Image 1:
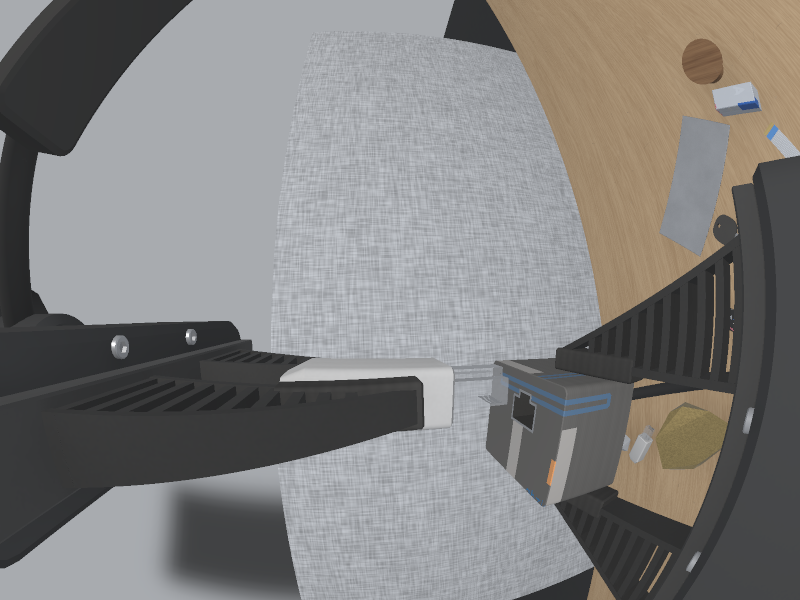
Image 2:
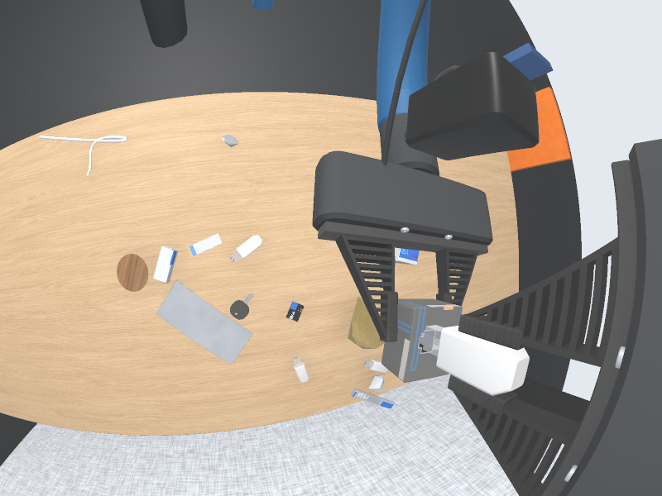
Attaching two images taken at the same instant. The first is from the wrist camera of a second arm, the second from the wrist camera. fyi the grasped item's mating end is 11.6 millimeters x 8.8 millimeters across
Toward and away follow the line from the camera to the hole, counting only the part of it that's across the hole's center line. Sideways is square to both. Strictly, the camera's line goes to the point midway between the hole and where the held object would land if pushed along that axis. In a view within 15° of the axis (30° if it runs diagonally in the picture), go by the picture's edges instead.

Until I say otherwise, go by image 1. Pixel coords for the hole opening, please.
(523, 412)
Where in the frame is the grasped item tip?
(498, 386)
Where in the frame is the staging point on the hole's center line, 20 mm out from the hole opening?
(461, 418)
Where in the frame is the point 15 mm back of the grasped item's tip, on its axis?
(442, 390)
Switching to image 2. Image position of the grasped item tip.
(429, 337)
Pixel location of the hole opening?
(428, 341)
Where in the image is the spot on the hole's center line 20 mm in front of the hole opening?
(452, 353)
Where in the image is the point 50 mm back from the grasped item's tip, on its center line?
(514, 371)
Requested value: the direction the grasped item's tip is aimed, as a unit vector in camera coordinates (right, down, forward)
[-0.30, 0.01, 0.95]
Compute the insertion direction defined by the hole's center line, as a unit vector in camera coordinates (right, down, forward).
[-0.28, 0.00, 0.96]
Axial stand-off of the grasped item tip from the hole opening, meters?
0.013 m
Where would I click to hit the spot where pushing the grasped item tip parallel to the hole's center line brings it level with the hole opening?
(414, 329)
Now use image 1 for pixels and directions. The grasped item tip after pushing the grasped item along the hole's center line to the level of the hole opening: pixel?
(540, 383)
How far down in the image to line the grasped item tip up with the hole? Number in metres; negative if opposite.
0.008
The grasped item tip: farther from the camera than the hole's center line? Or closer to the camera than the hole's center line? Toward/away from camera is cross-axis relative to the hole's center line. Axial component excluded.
closer
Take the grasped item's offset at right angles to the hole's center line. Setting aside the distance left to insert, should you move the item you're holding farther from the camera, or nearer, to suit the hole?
Farther
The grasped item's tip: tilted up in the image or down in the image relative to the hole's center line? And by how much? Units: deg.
up, 1 degree
